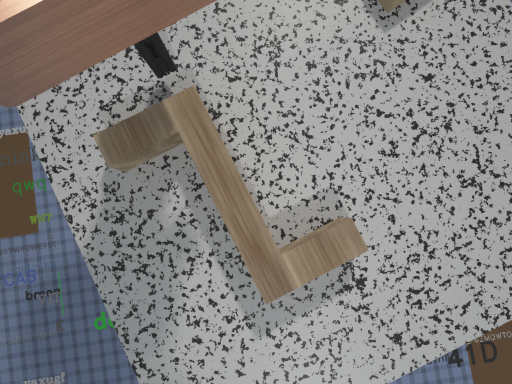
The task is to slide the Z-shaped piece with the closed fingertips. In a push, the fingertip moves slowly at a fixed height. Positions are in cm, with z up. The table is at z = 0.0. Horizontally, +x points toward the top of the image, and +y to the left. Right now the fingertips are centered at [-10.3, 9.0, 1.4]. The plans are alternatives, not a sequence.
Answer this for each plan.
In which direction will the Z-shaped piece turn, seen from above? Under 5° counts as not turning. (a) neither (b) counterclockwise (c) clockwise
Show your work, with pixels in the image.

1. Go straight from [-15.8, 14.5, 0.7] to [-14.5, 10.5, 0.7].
Center of mass: [230, 193]
Path: [81, 150] to [142, 131]
Looking along the push, its line passes 5.9 cm left of the center of mass.
Pushing on the left turns it clockwise.
Answer: c

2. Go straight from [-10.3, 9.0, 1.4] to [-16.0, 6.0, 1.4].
Center of mass: [230, 193]
Path: [162, 64] to [206, 150]
Looking along the push, its line passes 0.1 cm right of the center of mass.
That leaves almost no lever to turn it.
Answer: a

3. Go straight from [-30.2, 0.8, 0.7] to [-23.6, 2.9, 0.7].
Center of mass: [230, 193]
Path: [287, 372] to [254, 266]
The line of the push goes through the center of mass.
That leaves almost no lever to turn it.
Answer: a

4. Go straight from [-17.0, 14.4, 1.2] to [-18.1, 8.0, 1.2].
Center of mass: [230, 193]
Path: [78, 166] to [176, 183]
Looking along the push, its line passes 0.1 cm left of the center of mass.
That leaves almost no lever to turn it.
Answer: a

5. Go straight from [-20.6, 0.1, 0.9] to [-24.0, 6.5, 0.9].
Center of mass: [230, 193]
Path: [297, 222] to [199, 273]
Looking along the push, its line passes 3.7 cm left of the center of mass.
Pushing on the left turns it clockwise.
Answer: c
